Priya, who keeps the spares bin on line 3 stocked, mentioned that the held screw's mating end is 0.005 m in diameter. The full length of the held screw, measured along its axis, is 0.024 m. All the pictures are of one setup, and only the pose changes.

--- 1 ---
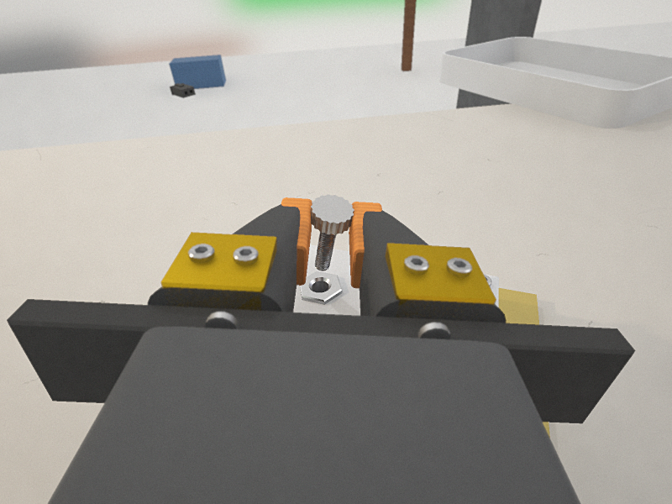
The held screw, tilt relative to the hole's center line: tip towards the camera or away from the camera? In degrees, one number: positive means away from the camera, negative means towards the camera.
10

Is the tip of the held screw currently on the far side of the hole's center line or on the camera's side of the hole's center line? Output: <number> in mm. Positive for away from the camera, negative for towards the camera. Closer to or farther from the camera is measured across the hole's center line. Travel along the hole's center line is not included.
-1
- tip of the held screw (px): (322, 265)

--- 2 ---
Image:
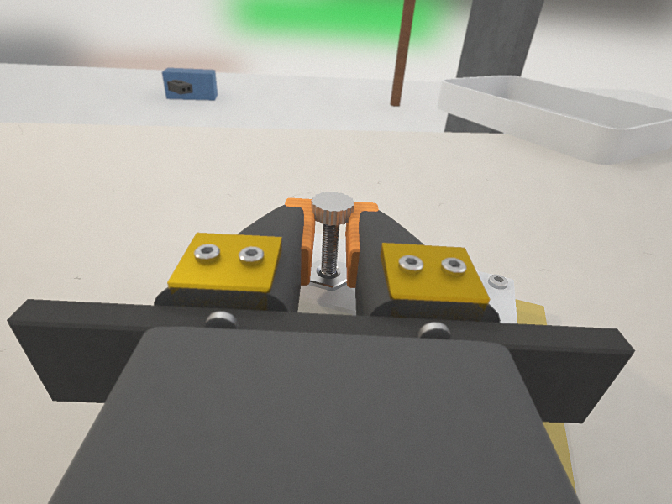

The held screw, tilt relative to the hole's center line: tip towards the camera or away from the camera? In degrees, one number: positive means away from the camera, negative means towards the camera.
0

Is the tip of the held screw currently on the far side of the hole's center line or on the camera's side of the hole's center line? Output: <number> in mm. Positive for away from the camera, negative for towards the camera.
0
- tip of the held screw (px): (328, 270)

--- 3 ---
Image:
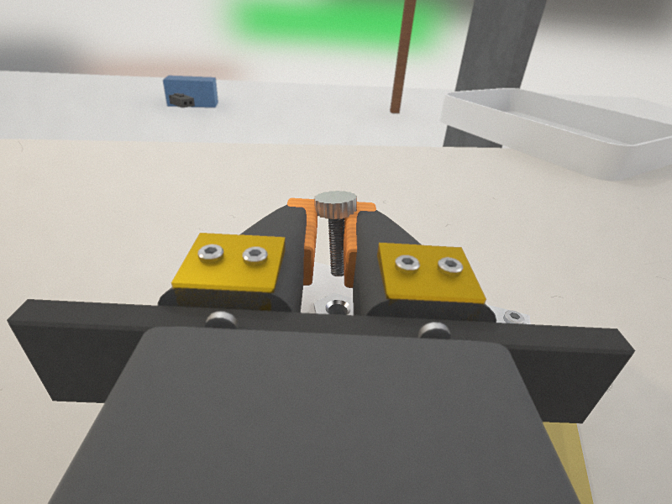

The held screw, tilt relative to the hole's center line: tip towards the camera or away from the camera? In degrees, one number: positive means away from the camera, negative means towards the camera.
-8

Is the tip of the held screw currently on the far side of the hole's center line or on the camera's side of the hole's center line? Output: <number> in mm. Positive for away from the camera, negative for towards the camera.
7
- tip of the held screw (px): (338, 273)

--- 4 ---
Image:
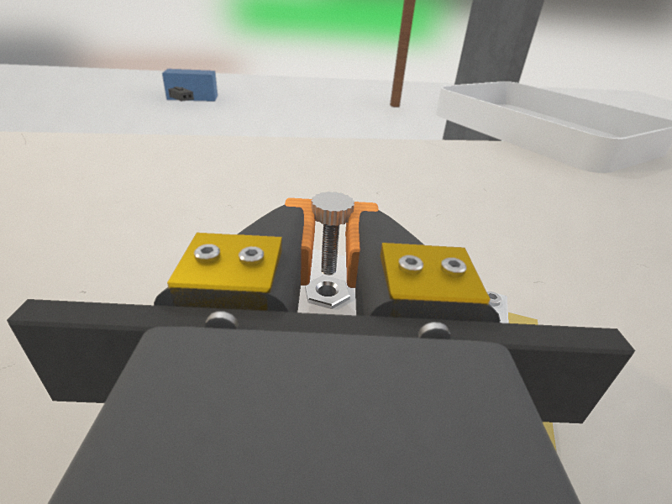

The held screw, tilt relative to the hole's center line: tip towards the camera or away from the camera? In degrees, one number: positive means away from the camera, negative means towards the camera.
0

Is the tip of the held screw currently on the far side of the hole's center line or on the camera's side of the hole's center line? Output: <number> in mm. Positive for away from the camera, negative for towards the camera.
0
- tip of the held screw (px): (328, 270)

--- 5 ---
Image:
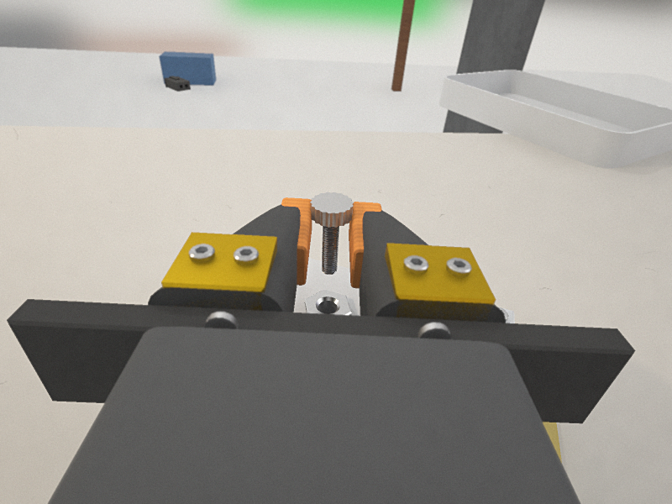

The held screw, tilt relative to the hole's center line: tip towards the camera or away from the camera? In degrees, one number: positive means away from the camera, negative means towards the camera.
0

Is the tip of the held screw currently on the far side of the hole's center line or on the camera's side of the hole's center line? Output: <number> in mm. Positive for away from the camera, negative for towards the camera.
7
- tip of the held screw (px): (329, 270)

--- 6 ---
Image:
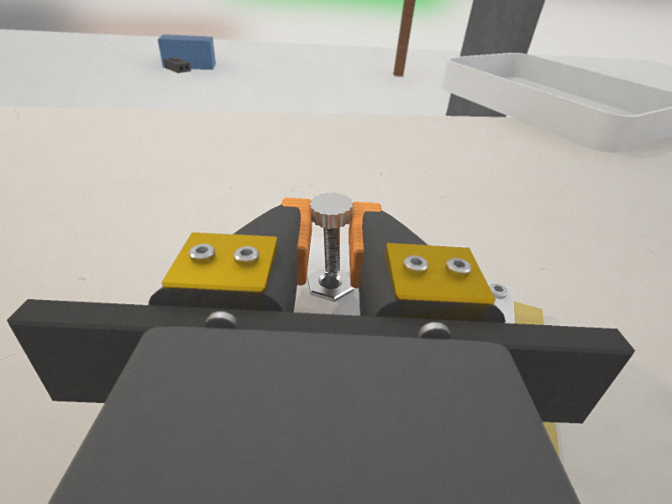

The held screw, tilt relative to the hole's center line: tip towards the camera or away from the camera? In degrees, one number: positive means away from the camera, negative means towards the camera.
0

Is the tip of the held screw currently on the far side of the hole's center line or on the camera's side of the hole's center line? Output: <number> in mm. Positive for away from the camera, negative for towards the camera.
2
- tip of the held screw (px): (332, 269)

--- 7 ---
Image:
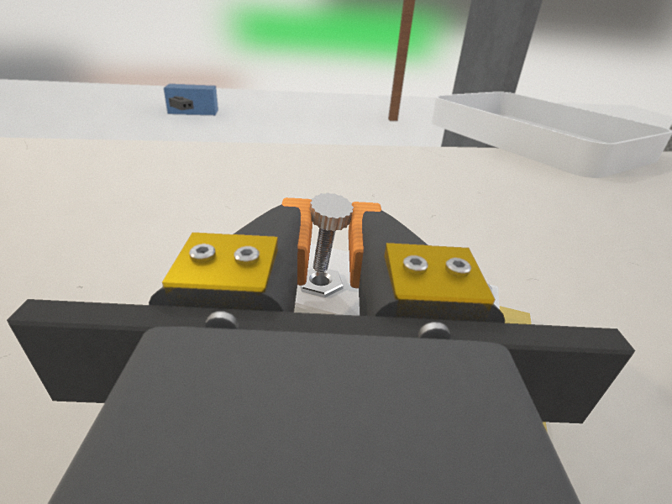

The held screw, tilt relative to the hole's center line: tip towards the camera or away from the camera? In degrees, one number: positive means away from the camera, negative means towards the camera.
9

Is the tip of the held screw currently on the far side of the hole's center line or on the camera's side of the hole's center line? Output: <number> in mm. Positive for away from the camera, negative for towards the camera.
-1
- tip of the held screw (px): (320, 267)

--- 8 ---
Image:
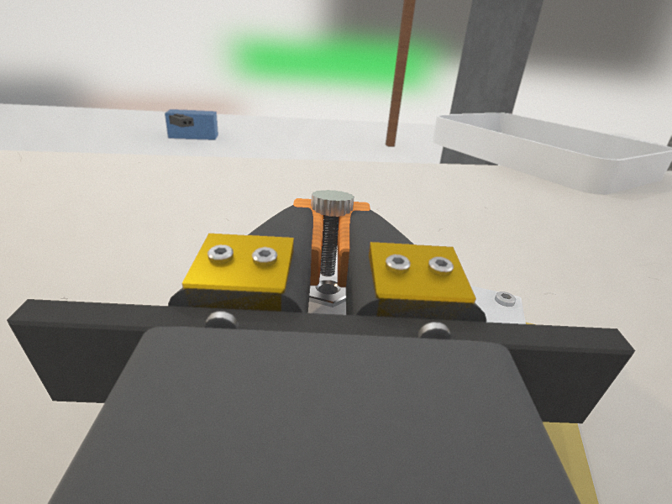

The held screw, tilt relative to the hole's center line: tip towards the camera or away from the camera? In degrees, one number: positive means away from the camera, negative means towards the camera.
-6

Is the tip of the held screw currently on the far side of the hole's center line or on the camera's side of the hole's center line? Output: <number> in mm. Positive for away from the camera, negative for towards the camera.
3
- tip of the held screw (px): (327, 273)
